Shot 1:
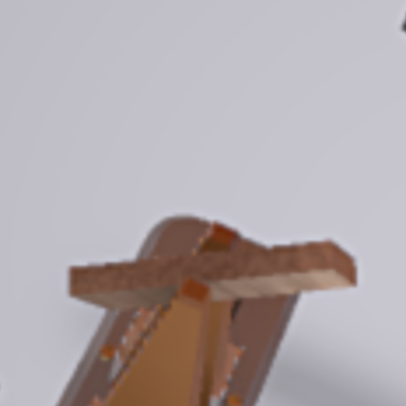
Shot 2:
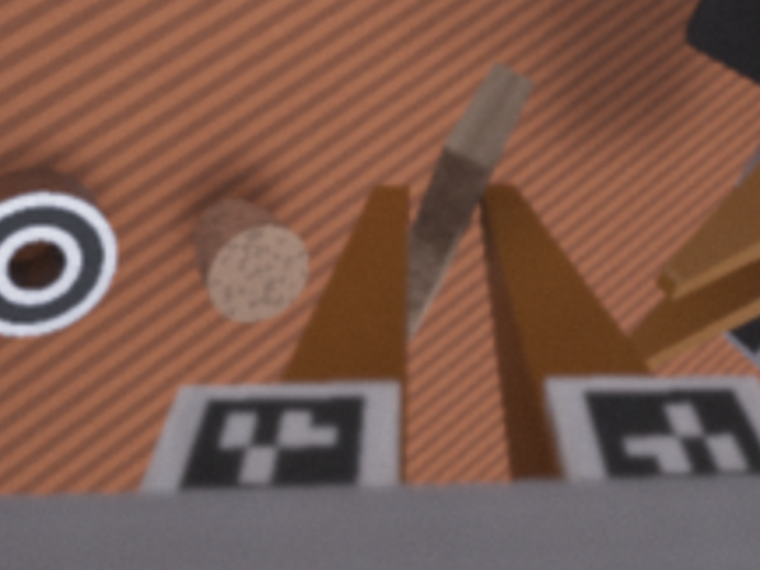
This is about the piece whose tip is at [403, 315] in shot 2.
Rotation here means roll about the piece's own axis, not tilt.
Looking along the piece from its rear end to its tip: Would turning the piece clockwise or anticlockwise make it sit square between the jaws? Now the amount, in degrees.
26° anticlockwise
